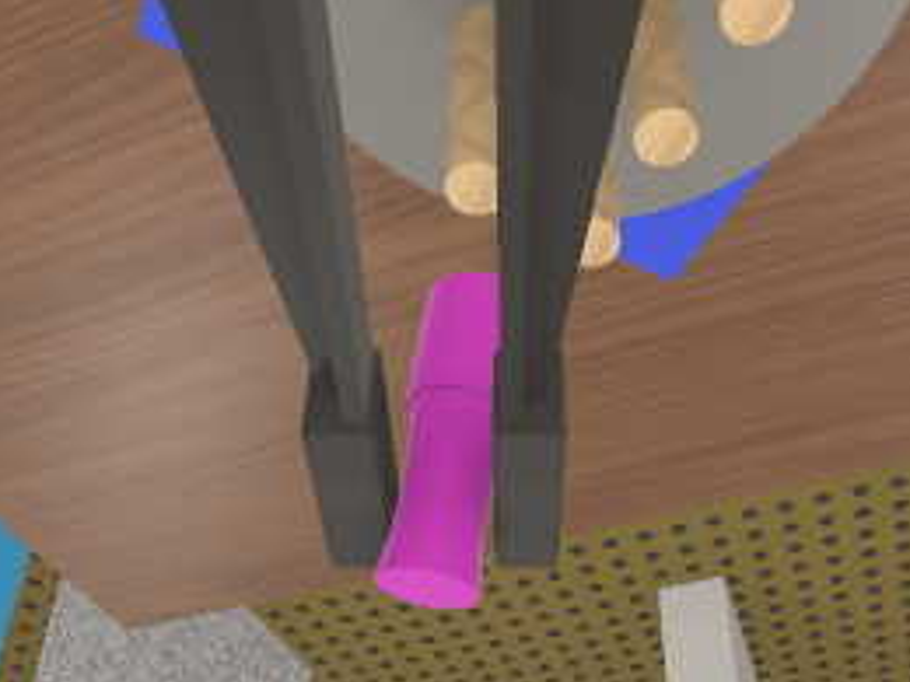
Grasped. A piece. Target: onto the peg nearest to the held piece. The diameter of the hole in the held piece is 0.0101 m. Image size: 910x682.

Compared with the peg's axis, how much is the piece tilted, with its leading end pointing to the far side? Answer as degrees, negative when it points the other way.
-15
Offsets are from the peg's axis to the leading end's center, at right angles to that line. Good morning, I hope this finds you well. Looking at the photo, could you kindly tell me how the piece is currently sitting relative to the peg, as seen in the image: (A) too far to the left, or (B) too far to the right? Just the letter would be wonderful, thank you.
B
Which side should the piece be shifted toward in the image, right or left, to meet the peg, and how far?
Left, 2 mm
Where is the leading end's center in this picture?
(483, 305)
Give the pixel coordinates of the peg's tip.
(475, 189)
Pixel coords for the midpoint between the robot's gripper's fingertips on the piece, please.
(446, 526)
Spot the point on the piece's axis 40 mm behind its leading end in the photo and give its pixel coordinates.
(434, 552)
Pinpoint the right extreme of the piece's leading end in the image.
(537, 314)
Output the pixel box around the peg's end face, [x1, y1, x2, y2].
[444, 161, 505, 215]
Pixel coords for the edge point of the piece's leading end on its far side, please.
(484, 336)
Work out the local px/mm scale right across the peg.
6.2
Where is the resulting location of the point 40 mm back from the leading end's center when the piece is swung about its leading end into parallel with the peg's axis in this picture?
(479, 516)
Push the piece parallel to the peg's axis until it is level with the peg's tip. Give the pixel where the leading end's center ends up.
(485, 189)
